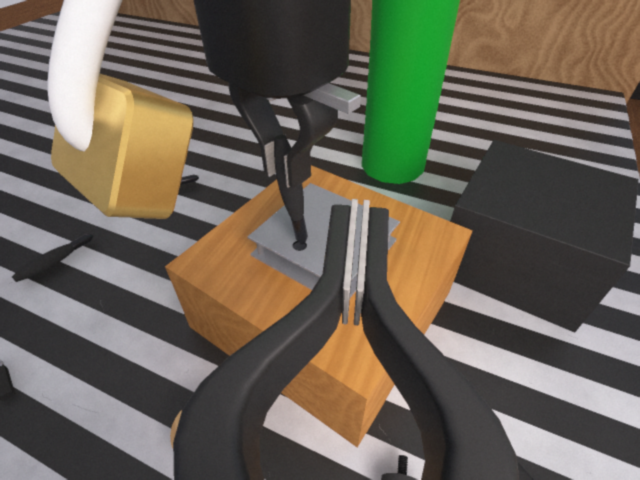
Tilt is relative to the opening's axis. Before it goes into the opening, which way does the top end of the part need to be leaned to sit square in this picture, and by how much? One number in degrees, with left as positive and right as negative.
-8°
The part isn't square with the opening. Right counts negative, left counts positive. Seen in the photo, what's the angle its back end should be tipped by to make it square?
-8°
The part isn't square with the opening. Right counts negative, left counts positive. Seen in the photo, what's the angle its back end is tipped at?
8°
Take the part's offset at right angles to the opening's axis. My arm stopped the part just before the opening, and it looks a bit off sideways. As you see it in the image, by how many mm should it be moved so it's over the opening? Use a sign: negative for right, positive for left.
+2.1 mm
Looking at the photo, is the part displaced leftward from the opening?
No
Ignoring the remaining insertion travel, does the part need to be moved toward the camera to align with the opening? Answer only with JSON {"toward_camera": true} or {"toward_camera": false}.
{"toward_camera": true}
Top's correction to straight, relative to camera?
8° toward the camera.
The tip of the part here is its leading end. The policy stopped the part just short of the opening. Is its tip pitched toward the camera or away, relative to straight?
Its tip is pitched toward the camera.
